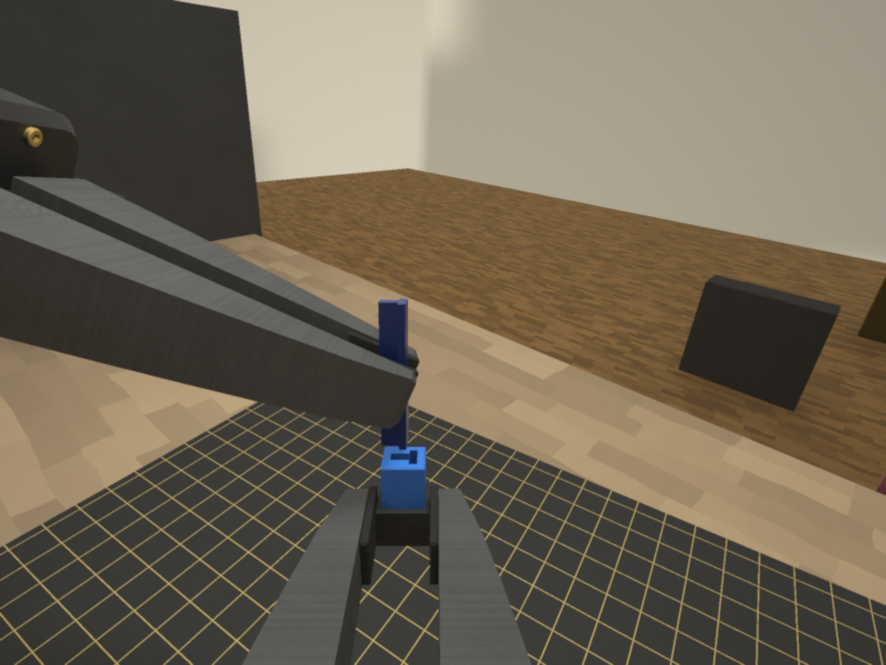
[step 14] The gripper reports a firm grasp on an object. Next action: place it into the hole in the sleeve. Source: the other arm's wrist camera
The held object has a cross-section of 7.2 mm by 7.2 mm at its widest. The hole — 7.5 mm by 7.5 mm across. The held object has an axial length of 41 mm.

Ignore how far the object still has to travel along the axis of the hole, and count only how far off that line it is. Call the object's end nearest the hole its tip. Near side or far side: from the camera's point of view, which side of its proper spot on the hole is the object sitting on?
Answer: Far side

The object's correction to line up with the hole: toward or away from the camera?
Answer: Toward

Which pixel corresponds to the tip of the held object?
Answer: x=394, y=443

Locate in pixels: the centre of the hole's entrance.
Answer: x=404, y=456

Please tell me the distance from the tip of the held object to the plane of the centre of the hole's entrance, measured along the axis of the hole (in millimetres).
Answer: 2.9

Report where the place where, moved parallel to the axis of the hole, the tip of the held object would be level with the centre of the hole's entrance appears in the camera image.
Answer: x=395, y=452
